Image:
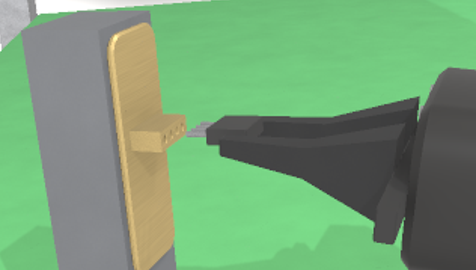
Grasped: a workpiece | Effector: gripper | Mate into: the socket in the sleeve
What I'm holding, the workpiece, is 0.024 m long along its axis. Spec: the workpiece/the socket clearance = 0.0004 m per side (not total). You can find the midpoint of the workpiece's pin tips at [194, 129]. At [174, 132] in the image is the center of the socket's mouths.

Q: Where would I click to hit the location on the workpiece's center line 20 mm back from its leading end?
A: [245, 130]

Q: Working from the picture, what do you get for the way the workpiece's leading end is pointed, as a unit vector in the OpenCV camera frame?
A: [-0.95, -0.05, 0.32]

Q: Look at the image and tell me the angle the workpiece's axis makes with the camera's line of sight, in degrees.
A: 69°

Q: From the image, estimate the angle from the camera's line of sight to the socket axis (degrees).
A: 65°

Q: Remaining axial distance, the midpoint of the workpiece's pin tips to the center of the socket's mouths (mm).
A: 6.7 mm

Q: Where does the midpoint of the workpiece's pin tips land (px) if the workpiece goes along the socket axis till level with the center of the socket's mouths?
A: [177, 128]

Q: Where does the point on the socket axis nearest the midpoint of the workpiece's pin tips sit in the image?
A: [190, 133]

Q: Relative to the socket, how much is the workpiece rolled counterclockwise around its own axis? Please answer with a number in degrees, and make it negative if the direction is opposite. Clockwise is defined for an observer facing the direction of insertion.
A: -3

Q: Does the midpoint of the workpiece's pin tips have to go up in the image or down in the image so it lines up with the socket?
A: down

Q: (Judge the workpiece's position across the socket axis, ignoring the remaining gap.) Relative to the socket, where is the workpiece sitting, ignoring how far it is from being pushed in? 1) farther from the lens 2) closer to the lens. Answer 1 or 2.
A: 1

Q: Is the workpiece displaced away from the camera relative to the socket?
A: Yes
